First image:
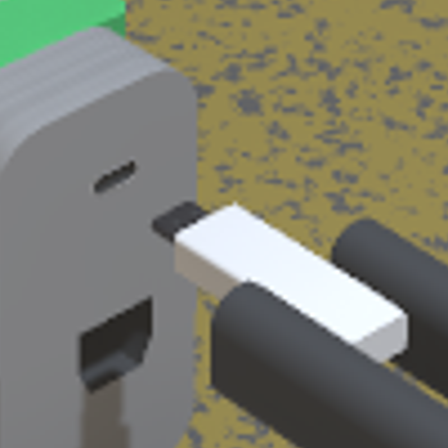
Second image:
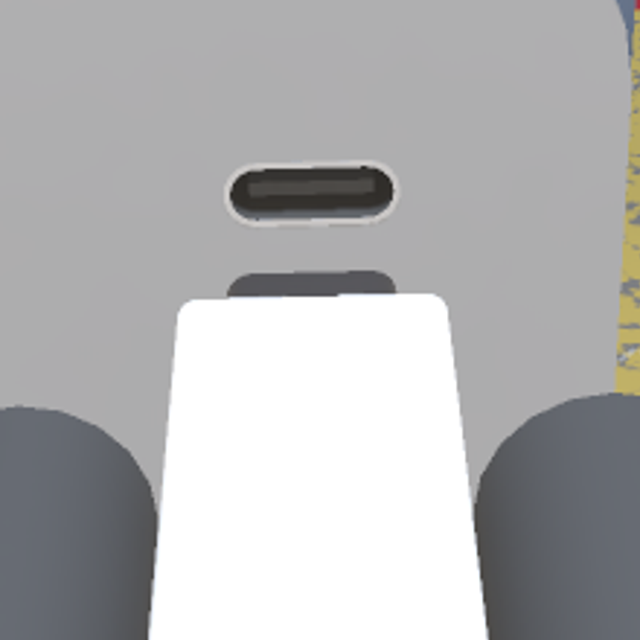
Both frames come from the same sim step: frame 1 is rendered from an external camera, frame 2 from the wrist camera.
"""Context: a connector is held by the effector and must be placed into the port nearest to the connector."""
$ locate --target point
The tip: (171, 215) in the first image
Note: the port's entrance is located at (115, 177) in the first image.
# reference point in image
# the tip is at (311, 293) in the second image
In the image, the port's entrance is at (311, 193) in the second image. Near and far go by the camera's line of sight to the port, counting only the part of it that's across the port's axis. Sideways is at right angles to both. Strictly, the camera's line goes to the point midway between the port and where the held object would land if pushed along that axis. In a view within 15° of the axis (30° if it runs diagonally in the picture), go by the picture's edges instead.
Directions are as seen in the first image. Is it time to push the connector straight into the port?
Yes. It's lined up and straight, so slide it straight in.
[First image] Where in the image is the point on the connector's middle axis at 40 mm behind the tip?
(364, 339)
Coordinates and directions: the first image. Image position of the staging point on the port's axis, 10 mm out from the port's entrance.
(160, 206)
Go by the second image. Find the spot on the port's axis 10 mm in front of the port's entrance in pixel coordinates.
(312, 270)
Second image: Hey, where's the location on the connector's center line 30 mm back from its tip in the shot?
(316, 616)
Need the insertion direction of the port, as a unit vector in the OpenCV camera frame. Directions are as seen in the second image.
[0.06, -0.54, 0.84]
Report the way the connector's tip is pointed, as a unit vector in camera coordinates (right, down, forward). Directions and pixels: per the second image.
[0.06, -0.54, 0.84]
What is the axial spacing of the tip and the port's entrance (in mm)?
12.5 mm
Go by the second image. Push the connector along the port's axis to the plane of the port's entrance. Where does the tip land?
(310, 195)
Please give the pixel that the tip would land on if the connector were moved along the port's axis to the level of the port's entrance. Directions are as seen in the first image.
(114, 178)
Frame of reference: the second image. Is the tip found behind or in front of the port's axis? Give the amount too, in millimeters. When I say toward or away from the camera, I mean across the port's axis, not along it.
behind, 0.1 mm
